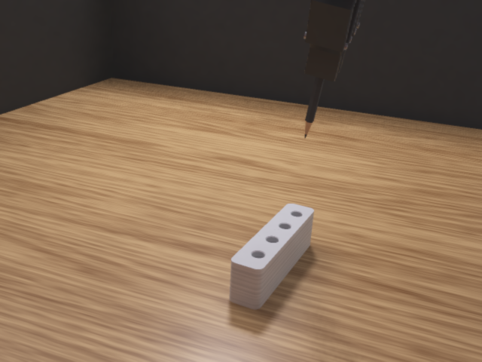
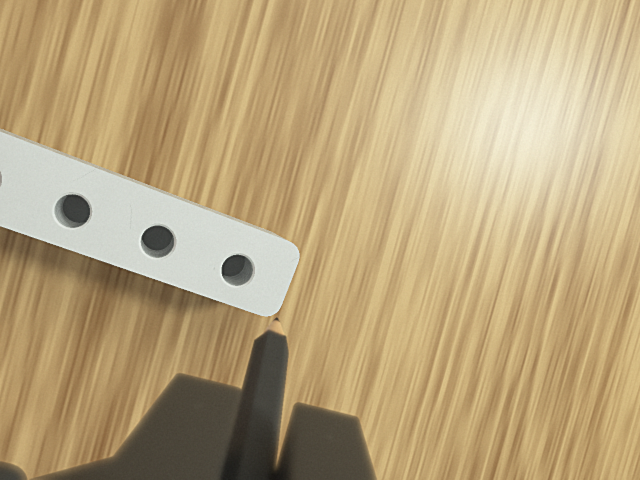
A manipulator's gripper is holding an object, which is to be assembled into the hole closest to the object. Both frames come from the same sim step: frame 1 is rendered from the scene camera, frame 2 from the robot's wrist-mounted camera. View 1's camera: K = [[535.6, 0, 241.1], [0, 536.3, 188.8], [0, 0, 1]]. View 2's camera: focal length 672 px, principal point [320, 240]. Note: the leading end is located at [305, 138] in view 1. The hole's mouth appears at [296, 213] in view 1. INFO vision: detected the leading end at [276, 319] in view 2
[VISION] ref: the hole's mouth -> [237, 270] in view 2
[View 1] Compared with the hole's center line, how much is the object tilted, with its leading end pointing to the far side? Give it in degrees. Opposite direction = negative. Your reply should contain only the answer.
13

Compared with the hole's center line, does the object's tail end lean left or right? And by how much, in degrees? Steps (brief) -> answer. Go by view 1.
Leading end at [305, 138]
50 mm back along its center line: [318, 82]
If it were straight, that would be at [311, 76]
The difference has a component of 8.0 px right
At about 1.31 px/mm, that's 8.0 / 1.31 = 6.1 mm
Its tail end leans asin(6.1 / 50) = 7° that way, so its leading end points left
Answer: Right, 7°

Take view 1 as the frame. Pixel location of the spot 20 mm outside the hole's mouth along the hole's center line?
[298, 192]

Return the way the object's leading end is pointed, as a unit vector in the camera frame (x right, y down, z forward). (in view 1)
[-0.14, 0.78, 0.61]

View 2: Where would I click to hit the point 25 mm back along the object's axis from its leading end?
[268, 363]

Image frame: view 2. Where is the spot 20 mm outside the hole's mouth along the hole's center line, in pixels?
[245, 280]

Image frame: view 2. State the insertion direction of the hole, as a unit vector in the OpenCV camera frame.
[-0.24, -0.10, 0.96]

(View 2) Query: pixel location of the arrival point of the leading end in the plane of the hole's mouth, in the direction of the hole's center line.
[238, 272]

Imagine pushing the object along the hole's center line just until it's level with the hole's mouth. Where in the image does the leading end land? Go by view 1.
[297, 213]
